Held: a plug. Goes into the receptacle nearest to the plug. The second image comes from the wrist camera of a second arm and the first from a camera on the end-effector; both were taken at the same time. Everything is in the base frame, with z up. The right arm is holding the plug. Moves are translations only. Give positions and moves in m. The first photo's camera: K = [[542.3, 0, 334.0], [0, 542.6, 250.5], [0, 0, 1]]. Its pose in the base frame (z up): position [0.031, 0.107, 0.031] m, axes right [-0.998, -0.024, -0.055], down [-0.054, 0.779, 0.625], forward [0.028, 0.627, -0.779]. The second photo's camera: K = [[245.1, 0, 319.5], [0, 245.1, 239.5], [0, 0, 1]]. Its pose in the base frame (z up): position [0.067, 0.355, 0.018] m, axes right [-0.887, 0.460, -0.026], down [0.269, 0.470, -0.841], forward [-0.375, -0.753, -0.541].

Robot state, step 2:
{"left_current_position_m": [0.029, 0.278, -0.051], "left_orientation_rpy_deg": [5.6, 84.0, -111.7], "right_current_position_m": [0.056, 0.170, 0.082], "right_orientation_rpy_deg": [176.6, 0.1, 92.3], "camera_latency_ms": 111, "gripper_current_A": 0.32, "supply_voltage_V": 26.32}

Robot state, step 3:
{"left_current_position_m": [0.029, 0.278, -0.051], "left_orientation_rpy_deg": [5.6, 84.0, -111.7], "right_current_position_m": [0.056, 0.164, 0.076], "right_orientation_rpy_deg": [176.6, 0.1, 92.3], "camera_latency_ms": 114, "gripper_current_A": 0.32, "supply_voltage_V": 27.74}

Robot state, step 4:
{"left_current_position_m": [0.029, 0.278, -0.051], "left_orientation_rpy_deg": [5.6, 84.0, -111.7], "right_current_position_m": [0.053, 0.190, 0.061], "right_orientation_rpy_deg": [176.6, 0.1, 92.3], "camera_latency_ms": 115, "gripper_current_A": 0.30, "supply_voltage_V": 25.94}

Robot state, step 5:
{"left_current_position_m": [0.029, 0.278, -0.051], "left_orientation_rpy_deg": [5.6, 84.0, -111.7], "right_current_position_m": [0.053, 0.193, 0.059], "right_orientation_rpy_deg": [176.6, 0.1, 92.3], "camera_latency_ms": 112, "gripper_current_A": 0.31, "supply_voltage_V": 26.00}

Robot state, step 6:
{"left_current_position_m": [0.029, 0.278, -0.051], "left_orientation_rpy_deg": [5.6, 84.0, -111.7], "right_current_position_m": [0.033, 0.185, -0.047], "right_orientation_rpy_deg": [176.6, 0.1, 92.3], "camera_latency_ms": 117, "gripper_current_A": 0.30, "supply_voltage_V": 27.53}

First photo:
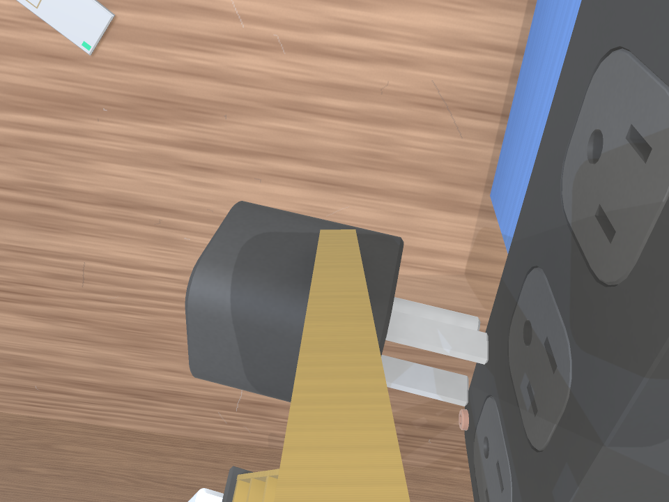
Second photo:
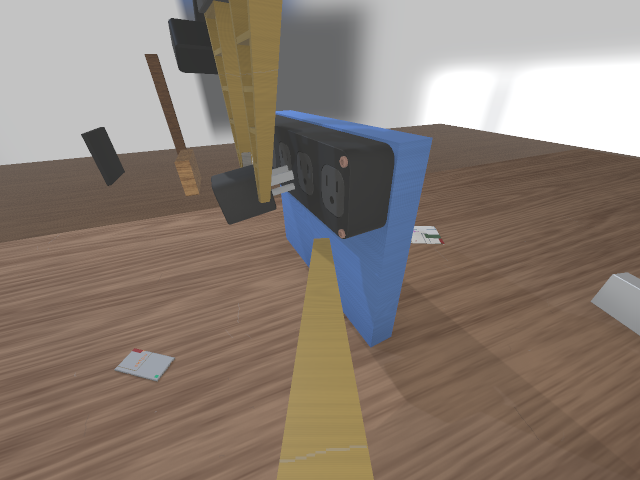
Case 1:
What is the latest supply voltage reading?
27.53 V
